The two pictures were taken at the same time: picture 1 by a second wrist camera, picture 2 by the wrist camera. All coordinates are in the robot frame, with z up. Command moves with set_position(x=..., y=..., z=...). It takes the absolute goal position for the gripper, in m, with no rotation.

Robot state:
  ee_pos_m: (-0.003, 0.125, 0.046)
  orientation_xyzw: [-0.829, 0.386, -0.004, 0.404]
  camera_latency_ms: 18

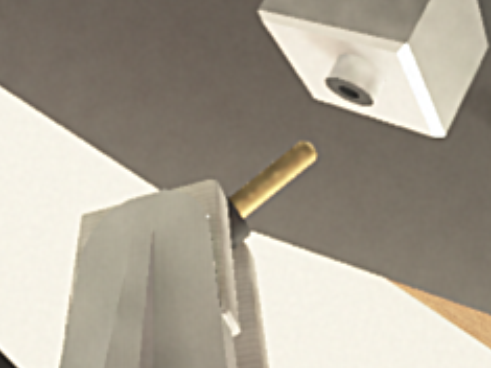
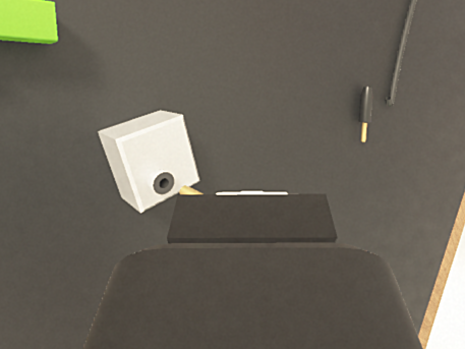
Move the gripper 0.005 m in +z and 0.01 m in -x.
set_position(x=-0.013, y=0.125, z=0.051)
